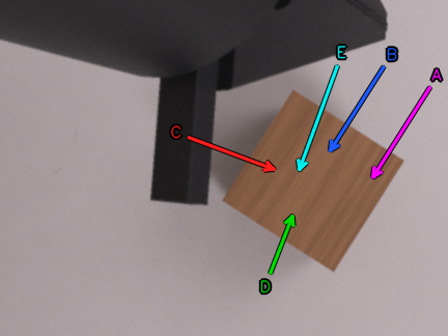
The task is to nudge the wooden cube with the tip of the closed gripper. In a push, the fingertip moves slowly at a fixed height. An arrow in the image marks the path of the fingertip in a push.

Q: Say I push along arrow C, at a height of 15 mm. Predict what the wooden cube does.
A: It slides along with almost no turn.
